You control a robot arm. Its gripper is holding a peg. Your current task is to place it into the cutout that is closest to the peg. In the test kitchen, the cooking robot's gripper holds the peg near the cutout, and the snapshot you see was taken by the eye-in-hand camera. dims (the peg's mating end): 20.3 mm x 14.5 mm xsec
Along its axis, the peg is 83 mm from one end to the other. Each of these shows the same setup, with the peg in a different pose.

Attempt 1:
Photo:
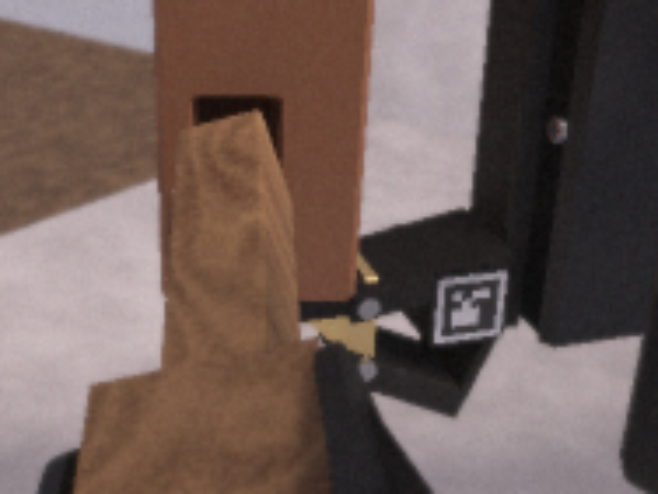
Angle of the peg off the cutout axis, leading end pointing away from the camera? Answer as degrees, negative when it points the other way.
-15.6
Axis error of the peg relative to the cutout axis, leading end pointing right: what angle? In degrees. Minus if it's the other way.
1.1
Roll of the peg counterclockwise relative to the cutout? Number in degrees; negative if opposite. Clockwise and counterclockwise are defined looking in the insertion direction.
17.8
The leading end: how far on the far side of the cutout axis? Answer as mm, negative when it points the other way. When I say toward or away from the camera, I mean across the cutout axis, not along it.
-0.1
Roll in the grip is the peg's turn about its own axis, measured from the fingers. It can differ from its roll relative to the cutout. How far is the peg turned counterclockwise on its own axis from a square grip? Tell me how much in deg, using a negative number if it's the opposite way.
-7.3
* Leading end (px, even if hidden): (236, 163)

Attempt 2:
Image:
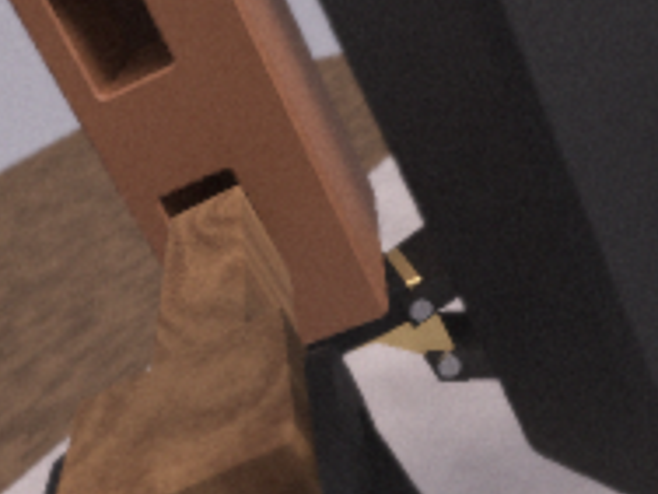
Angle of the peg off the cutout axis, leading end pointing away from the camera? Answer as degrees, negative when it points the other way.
1.7
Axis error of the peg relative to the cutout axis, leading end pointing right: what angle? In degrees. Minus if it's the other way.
-5.0
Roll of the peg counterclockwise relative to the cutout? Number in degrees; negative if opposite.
2.1
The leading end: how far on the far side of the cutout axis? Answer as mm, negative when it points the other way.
-1.0
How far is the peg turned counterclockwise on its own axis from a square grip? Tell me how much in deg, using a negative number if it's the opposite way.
2.5
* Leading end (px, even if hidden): (230, 245)

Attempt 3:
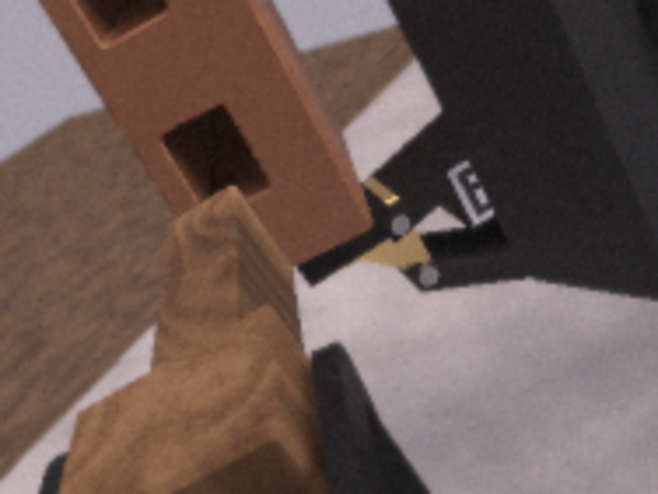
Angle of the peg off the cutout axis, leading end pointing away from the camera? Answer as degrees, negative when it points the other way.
0.0
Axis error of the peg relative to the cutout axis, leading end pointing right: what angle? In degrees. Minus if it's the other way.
0.0
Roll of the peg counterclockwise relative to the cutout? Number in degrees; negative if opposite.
4.2
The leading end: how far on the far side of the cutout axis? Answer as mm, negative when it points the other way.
4.5
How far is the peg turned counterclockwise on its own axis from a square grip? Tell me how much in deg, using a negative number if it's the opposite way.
7.4
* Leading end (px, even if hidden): (231, 244)

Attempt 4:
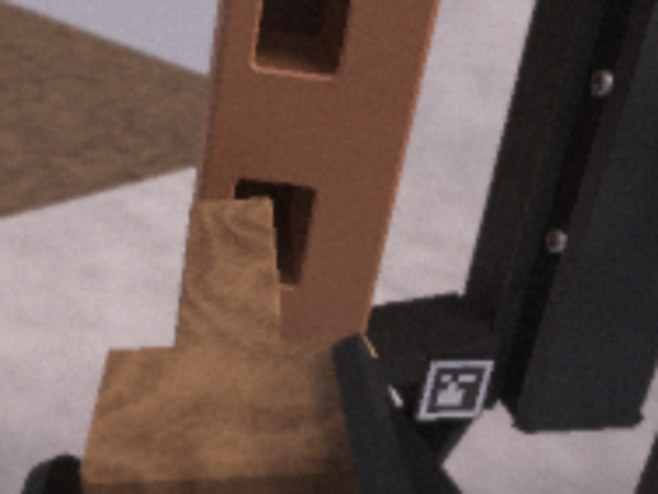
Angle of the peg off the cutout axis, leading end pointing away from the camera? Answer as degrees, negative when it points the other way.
0.8
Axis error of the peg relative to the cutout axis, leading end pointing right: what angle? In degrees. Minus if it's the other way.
0.7
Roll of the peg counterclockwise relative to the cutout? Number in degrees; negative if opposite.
11.4
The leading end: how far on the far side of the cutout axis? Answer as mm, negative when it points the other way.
-1.8
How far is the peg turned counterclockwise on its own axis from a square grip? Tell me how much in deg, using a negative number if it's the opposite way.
-22.1
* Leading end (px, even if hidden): (234, 249)

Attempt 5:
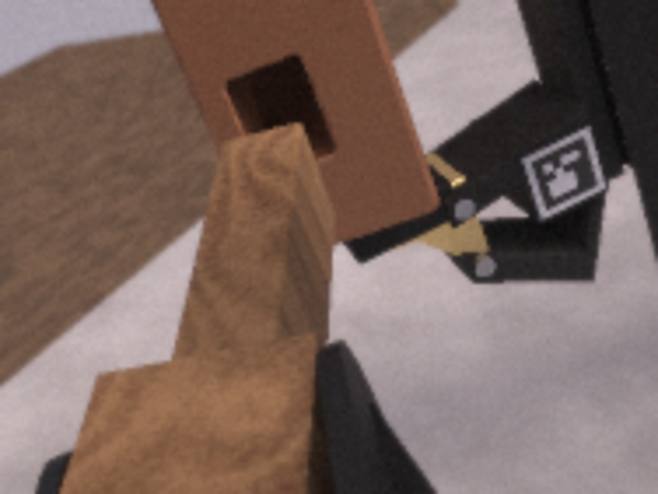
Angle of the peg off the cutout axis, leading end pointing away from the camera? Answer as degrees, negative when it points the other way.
-9.5
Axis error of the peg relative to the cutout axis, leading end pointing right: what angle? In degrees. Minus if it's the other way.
6.3
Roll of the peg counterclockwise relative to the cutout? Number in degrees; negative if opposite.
-2.4
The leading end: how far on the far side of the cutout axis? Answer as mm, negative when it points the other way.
3.6
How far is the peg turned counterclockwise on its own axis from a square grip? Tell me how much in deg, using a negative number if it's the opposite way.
-5.1
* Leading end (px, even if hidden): (280, 177)

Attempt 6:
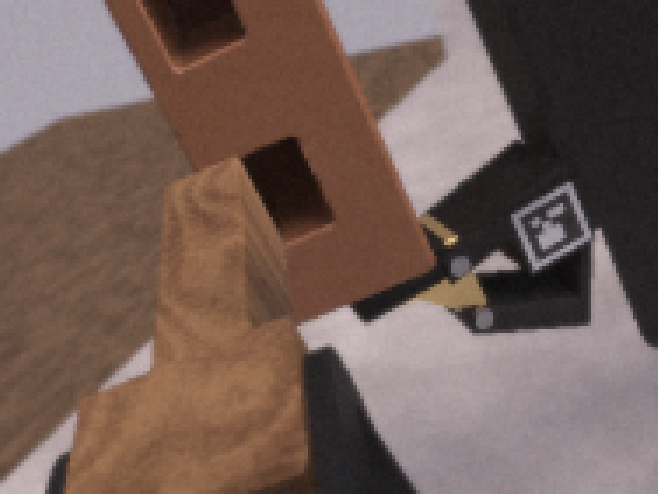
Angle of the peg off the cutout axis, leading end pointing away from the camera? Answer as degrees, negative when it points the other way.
-6.6
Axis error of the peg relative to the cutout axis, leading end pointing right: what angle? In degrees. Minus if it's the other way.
-0.8
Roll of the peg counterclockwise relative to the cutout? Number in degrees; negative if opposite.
0.0
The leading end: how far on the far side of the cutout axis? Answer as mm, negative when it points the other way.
-6.1
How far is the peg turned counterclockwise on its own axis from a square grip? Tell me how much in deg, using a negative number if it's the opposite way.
0.1
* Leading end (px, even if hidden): (225, 214)

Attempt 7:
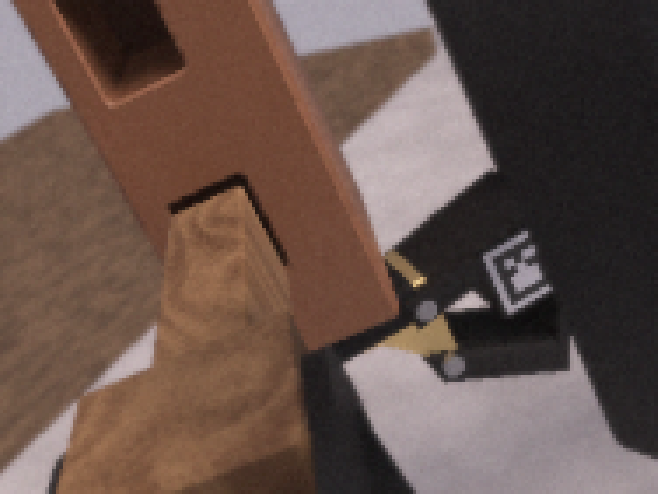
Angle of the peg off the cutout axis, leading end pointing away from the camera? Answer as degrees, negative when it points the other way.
0.0
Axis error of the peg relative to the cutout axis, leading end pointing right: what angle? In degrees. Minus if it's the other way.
0.0
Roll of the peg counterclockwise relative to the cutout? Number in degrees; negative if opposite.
0.0
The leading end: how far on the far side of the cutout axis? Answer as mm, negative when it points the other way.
0.0
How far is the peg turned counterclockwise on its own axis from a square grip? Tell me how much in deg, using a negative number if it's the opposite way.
0.0
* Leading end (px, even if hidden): (229, 245)

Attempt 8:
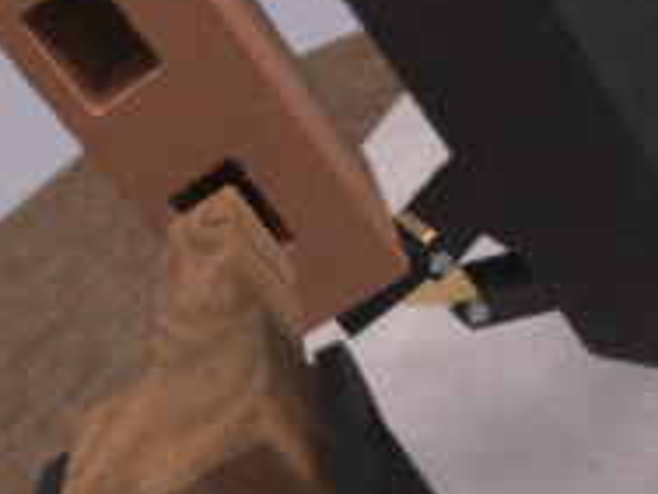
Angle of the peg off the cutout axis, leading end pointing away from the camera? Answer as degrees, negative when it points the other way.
0.0
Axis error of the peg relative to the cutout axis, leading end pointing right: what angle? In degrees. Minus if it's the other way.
0.0
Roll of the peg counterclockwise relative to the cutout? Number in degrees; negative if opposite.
0.0
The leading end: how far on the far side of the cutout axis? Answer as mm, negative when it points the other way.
0.1
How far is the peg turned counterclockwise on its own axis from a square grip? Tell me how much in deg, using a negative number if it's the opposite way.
9.9
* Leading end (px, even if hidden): (231, 244)
